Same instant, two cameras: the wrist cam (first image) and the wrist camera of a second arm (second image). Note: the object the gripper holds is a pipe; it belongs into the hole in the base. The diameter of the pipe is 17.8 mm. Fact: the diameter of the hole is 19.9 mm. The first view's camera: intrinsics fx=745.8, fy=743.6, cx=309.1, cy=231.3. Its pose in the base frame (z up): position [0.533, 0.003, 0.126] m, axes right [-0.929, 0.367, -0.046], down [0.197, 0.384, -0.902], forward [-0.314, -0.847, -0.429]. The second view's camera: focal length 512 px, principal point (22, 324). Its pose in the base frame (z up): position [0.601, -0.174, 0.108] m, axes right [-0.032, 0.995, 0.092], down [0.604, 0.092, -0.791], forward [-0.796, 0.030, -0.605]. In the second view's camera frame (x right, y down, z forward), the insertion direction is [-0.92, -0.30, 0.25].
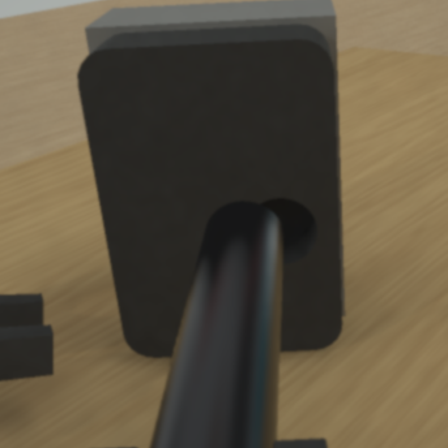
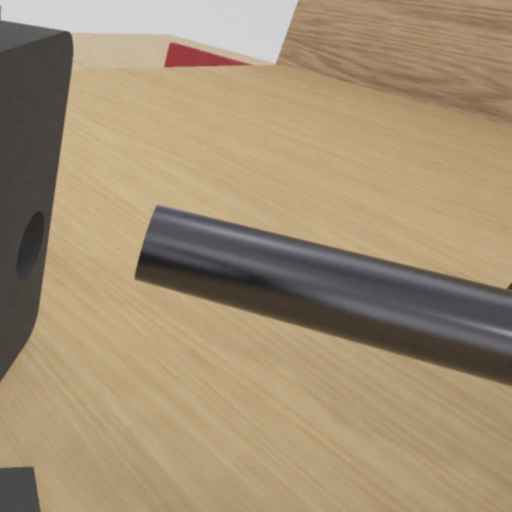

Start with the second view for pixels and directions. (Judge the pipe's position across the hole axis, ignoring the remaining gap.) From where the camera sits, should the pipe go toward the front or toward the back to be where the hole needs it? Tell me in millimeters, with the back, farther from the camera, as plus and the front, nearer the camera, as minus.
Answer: +12.3 mm
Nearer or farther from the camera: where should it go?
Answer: farther
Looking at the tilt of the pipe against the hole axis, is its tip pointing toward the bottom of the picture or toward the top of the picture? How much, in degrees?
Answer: 0°
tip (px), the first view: (244, 237)
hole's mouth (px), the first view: (280, 232)
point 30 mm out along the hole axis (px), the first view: (278, 287)
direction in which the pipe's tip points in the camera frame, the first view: [-0.02, -0.43, 0.90]
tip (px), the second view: (146, 242)
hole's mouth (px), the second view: (30, 247)
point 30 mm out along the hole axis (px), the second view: (139, 278)
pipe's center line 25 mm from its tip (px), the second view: (258, 272)
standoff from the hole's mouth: 30.0 mm
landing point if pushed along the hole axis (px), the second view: (26, 211)
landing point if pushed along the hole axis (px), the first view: (251, 187)
